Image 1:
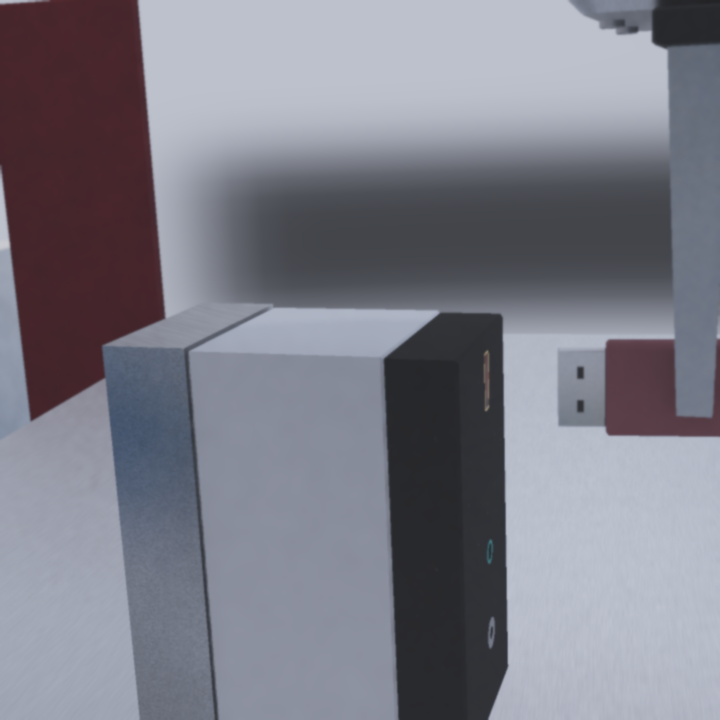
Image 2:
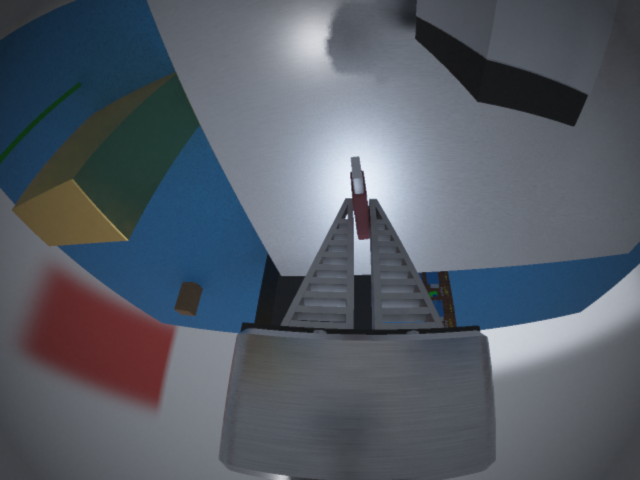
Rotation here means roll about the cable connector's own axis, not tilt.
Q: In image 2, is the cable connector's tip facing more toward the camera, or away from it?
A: Toward
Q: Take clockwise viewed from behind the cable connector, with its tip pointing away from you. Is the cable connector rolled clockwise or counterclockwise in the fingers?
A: Clockwise
